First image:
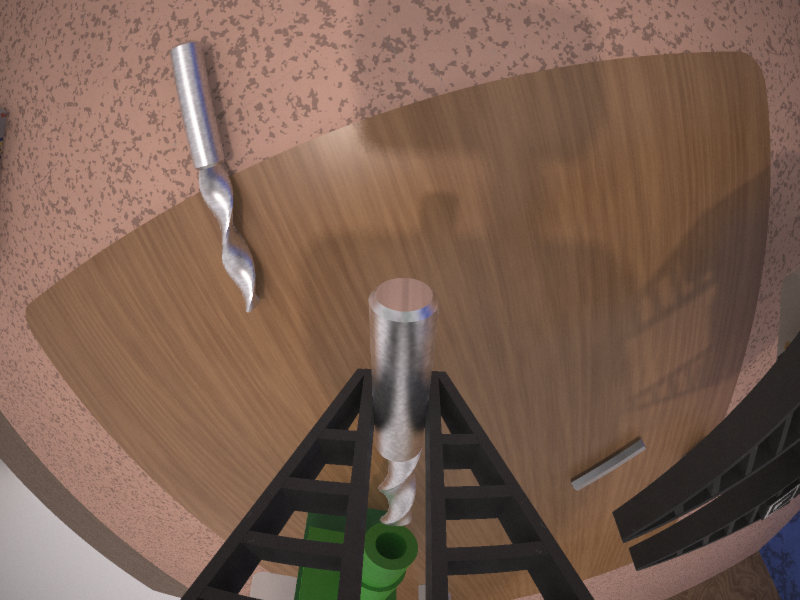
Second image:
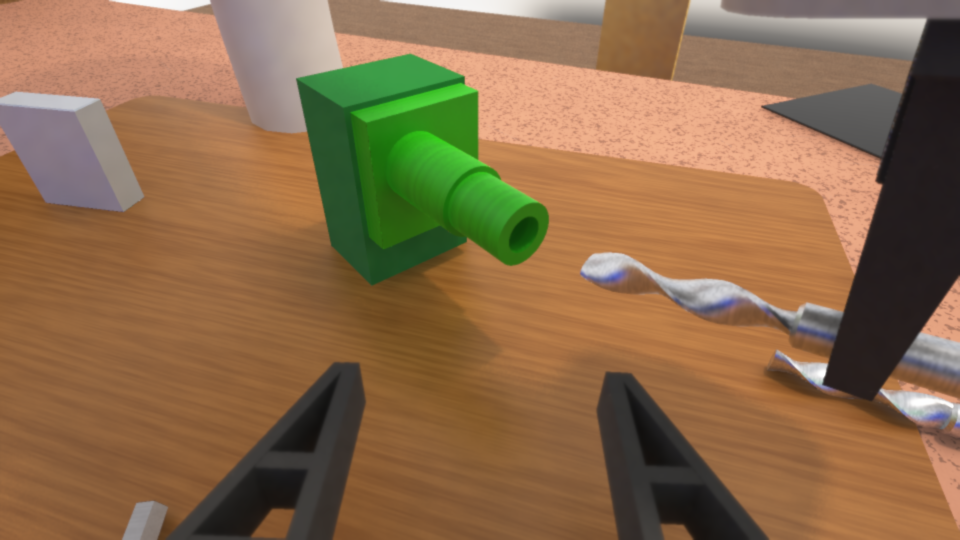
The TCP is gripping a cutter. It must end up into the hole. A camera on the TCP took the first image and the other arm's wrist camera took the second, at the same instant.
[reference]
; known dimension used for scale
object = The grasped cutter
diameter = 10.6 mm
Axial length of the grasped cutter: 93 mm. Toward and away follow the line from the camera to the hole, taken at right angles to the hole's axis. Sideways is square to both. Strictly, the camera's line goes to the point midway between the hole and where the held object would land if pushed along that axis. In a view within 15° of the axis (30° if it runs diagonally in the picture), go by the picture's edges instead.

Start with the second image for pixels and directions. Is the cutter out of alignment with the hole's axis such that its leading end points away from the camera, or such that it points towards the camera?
towards
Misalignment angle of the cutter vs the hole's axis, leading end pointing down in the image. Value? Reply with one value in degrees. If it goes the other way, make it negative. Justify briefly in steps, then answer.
Leading end at (589, 264)
50 mm back along its center line: (789, 321)
If it were straight, that would be at (760, 372)
The difference has a component of 59.2 px up in the image
At about 4.53 px/mm, that's 59.2 / 4.53 = 13.1 mm
Its rear end leans asin(13.1 / 50) = 15° that way, so its leading end points down in the image
Answer: 15
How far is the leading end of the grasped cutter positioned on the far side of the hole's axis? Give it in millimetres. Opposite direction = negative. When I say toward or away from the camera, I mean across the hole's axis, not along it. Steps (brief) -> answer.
The second image: leading end at (589, 264), hole at (523, 234)
The first image: leading end at (396, 519), hole at (391, 545)
Let g be the gap along the axis, d the offset away from the second image's camera, and s the offset downward in the second image
s ≈ -2.8 mm
In the second image it looks 19.8 mm out along the axis: 0.81 g + 0.58 d + 0.01 s = 19.8
In the first image it looks -3.3 mm across the axis (right is positive): -0.97 d + 0.26 s = -3.3
Solving: g = 22.6 mm, d = 2.7 mm
Answer: 2.7
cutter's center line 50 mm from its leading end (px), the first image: (398, 446)
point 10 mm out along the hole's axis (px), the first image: (397, 535)
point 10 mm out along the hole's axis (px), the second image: (547, 250)
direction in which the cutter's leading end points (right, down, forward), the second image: [-0.79, -0.27, 0.55]
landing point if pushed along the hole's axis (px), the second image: (533, 229)
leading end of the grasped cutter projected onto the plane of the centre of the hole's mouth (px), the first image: (381, 544)
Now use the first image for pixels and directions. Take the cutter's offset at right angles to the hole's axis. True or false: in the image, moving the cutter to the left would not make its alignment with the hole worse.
False
